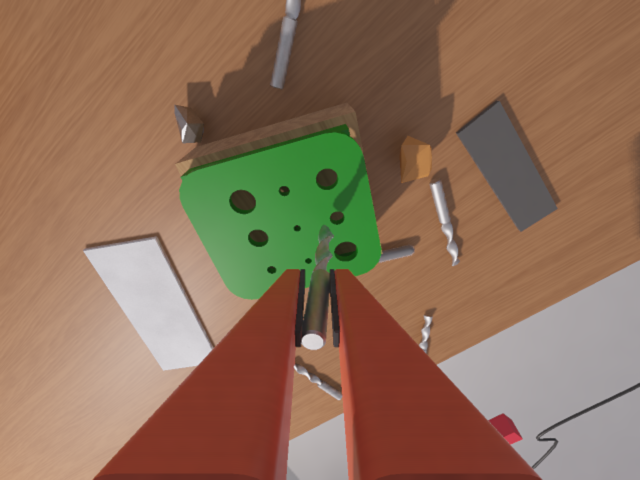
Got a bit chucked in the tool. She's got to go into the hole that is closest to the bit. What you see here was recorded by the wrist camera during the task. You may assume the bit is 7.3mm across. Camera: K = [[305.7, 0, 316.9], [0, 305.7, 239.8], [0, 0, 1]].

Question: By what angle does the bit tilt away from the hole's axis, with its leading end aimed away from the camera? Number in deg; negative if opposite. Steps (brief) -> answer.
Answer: Leading end at (327, 230)
50 mm back along its center line: (318, 294)
If it were straight, that would be at (336, 301)
The difference has a component of 8.7 px closer to the camera
At about 2.25 px/mm, that's 8.7 / 2.25 = 3.9 mm
Its rear end leans asin(3.9 / 50) = 4° that way, so its leading end points farther from the camera
=> 4
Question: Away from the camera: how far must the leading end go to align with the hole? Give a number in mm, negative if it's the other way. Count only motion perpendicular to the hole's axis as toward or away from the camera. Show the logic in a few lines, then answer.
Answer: Leading end at (327, 230), hole at (337, 218)
Gap along the axis ≈ 7.7 mm
Pushed straight in, it lands at (326, 223)
Its miss has a component of 3.1 px farther from the camera
Scale that way ≈ 1.77 px/mm
Offset = 3.1 / 1.77 = 1.8 mm
=> -1.8
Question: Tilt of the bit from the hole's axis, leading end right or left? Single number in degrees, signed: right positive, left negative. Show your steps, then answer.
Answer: Leading end at (327, 230)
50 mm back along its center line: (318, 294)
If it were straight, that would be at (336, 301)
The difference has a component of 16.1 px left
At about 2.94 px/mm, that's 16.1 / 2.94 = 5.5 mm
Its rear end leans asin(5.5 / 50) = 6° that way, so its leading end points right
=> 6
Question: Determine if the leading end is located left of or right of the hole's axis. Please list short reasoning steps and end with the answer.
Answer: Leading end at (327, 230), hole at (337, 218)
Gap along the axis ≈ 7.7 mm
Pushed straight in, it lands at (326, 223)
Its miss has a component of 11.9 px left
Scale that way ≈ 2.0 px/mm
Offset = 11.9 / 2.0 = 6.0 mm
=> Left
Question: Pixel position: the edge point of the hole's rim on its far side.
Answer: (338, 224)
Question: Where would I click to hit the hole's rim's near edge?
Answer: (336, 211)
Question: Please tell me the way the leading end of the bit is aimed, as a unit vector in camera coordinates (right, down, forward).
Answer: [0.08, -0.46, 0.88]
